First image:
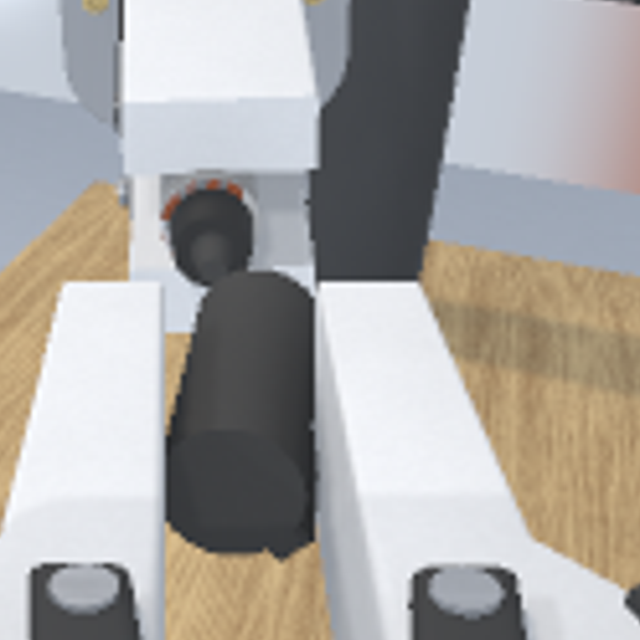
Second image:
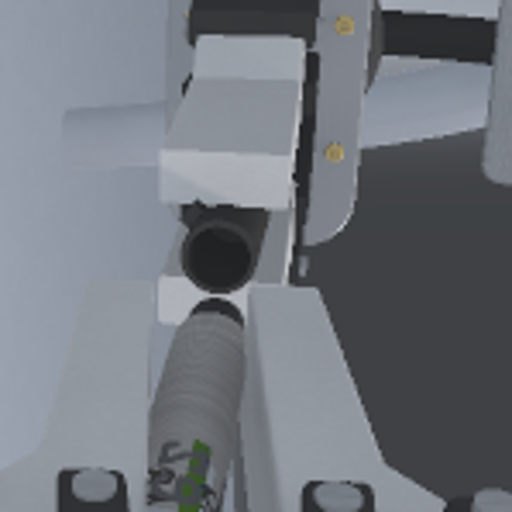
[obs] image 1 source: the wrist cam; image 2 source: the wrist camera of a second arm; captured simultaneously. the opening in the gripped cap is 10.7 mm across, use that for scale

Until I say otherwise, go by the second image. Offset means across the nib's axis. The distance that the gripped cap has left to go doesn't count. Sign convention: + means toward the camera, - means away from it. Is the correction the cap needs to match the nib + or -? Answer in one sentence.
The correction is -.
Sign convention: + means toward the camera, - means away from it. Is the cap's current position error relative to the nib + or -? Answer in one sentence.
The error is +.
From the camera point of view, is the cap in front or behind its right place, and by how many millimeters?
In front, 4.2 mm
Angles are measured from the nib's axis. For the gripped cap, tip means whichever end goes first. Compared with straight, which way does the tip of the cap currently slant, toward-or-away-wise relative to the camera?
Toward the camera
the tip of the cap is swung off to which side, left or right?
left
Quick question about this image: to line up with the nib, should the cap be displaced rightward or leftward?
It should be displaced rightward.
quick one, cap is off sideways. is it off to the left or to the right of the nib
to the left
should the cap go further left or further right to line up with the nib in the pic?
further right
